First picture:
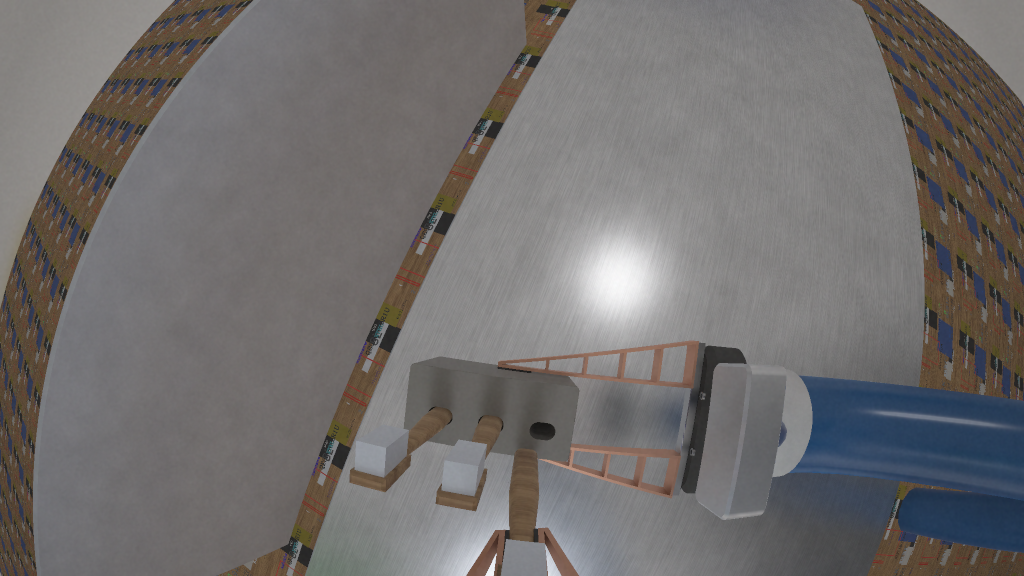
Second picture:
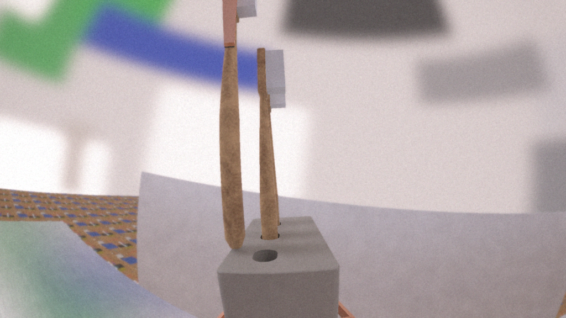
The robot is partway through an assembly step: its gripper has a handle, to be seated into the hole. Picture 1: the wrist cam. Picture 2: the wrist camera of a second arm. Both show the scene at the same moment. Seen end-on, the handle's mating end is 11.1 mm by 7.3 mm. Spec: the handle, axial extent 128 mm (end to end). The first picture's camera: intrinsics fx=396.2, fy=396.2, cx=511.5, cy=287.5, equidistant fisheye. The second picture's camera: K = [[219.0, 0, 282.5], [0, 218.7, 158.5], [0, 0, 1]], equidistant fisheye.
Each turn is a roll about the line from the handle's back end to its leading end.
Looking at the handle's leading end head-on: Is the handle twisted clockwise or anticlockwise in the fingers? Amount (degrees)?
11° anticlockwise
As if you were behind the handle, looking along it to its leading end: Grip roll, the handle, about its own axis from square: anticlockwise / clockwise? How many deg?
11° clockwise
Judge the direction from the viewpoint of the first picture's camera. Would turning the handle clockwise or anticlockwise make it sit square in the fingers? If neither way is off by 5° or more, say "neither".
Anticlockwise
